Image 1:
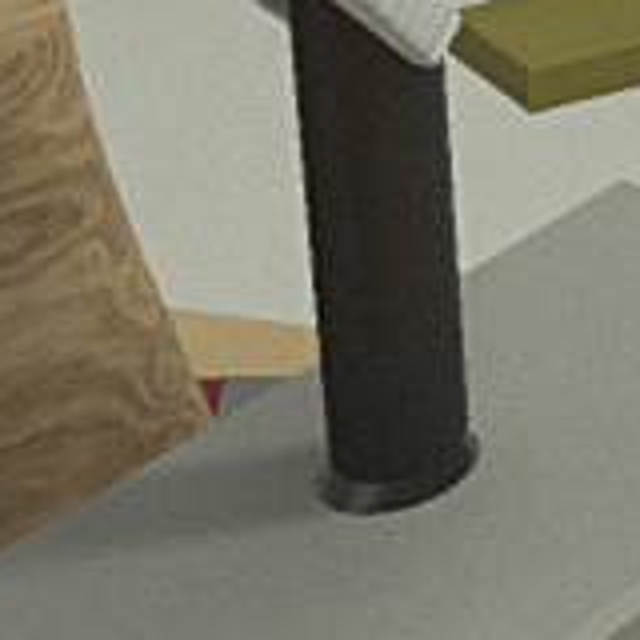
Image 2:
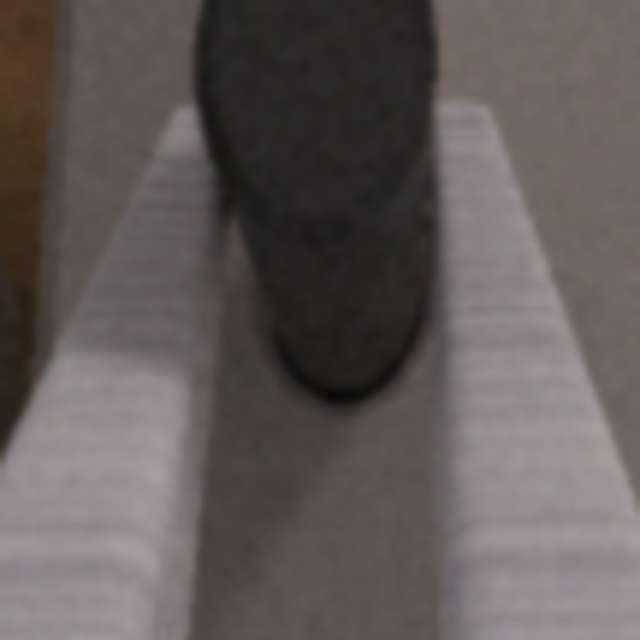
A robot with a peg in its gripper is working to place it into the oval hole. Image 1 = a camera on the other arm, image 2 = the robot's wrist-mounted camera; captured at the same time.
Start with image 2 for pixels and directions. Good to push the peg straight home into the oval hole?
Yes. It's lined up and straight, so slide it straight in.
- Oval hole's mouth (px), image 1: [398, 466]
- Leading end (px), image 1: [399, 448]
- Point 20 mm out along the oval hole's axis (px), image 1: [383, 280]
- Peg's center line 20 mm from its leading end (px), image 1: [385, 261]
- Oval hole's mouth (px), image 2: [344, 277]
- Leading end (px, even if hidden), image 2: [345, 268]
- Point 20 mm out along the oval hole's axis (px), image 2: [339, 238]
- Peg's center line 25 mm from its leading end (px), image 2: [338, 216]
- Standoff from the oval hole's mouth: 1.9 mm
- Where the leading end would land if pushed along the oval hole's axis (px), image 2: [345, 271]
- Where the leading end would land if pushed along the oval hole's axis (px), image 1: [401, 465]
